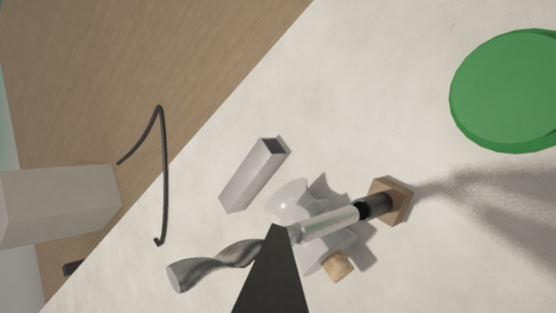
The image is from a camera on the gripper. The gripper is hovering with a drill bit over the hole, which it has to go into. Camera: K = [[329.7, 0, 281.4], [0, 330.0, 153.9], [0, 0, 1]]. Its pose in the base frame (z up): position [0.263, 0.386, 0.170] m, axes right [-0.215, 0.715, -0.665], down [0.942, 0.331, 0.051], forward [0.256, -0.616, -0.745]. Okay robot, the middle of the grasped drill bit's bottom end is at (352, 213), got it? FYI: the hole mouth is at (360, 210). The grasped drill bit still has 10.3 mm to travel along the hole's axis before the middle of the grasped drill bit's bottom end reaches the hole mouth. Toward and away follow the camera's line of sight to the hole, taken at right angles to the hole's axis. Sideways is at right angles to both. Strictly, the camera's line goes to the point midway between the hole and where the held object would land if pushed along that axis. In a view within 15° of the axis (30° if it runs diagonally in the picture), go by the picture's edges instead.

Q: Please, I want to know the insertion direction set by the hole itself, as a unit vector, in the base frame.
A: [0.00, 0.00, -1.00]
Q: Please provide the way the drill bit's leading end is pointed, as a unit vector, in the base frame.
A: [0.00, 0.00, -1.00]
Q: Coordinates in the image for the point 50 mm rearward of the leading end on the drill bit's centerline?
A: (291, 236)
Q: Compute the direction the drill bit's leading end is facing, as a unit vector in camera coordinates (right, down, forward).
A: [0.67, -0.05, 0.74]
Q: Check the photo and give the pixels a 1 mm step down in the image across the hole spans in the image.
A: 1.9
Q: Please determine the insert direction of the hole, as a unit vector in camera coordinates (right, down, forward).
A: [0.67, -0.05, 0.74]
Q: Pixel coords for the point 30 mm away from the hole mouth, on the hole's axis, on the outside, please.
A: (330, 221)
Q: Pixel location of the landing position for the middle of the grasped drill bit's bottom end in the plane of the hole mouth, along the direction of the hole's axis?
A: (361, 210)
